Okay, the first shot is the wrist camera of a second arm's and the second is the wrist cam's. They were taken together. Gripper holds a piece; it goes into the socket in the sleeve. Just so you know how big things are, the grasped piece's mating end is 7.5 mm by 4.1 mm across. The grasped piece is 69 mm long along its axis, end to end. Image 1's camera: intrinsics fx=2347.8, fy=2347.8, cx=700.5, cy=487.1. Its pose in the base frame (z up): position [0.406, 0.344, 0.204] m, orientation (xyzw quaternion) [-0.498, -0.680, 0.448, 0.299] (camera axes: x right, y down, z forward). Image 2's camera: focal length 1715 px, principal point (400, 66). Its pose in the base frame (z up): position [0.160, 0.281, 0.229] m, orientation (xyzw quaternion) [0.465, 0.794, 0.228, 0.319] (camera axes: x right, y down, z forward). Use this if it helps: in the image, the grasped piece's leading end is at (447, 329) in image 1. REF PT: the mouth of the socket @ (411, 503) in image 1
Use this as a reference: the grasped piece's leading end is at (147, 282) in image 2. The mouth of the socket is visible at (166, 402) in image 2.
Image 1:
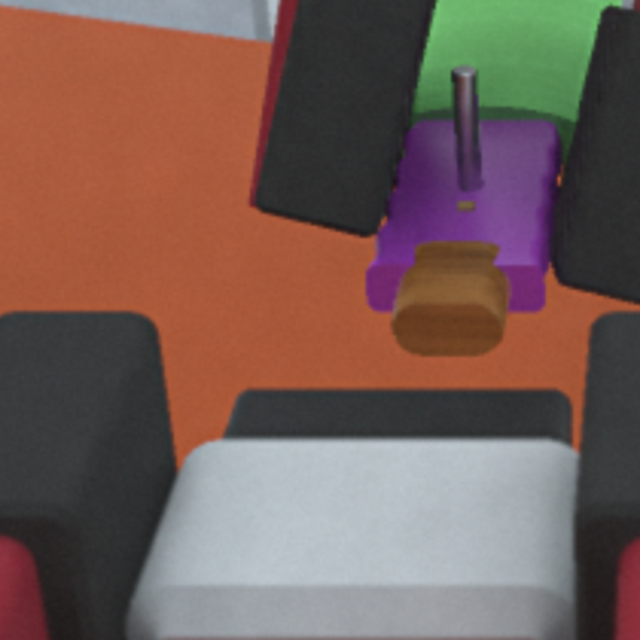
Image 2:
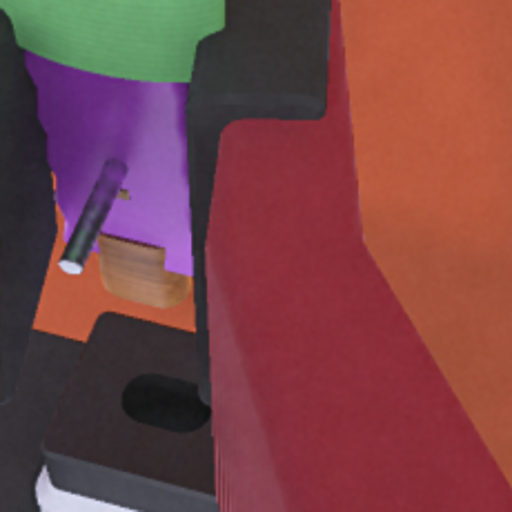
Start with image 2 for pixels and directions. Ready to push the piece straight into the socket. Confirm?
Yes. It's lined up and straight, so slide it straight in.

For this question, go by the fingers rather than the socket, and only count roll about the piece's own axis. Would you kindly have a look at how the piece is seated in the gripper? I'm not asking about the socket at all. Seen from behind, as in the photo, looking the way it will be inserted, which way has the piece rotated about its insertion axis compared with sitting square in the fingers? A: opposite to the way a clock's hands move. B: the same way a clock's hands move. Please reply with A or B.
B
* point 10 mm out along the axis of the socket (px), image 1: (428, 416)
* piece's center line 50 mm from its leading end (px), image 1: (504, 48)
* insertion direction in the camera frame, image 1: [0.00, 0.52, -0.85]
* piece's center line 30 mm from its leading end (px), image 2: (109, 46)
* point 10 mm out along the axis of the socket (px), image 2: (157, 347)
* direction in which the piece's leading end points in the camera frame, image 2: [-0.03, 0.63, 0.78]
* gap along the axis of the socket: 21 mm
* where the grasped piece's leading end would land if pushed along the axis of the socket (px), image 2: (167, 405)
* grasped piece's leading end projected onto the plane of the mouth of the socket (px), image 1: (413, 499)

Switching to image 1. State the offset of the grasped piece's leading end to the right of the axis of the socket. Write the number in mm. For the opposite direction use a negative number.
0
